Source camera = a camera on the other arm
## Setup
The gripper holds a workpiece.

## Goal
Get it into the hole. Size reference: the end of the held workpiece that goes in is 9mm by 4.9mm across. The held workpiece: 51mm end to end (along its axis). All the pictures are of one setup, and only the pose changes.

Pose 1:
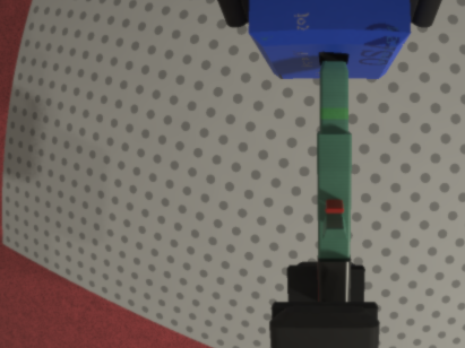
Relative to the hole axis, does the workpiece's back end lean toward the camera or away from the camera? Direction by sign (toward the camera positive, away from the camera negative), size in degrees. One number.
-8
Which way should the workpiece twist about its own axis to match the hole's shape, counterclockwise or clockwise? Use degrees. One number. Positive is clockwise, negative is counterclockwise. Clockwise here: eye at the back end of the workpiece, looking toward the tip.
0
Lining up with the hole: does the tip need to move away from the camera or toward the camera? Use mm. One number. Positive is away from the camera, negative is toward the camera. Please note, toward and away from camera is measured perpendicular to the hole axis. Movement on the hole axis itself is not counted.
0
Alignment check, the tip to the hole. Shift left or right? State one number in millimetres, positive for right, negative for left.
0

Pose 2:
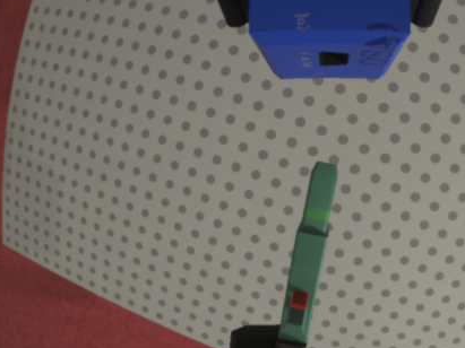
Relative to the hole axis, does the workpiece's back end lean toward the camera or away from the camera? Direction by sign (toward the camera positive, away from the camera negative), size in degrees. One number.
-3
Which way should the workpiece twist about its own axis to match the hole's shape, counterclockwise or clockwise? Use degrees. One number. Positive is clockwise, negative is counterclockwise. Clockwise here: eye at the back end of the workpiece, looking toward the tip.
0
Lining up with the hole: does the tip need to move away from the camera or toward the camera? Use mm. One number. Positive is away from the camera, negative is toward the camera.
-5
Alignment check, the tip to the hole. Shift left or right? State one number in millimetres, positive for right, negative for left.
1
